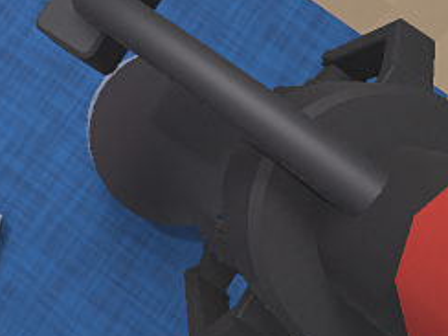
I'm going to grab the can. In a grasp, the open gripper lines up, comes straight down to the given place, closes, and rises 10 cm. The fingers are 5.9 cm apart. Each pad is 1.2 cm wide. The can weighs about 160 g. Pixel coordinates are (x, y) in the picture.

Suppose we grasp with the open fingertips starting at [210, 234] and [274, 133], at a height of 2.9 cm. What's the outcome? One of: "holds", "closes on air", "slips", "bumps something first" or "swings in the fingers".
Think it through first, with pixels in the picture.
Way in: clear.
The fingers overlap it by 0.6 cm from their tips.
They meet a corner or a slope.
That's too steep for friction to hold.
Answer: slips
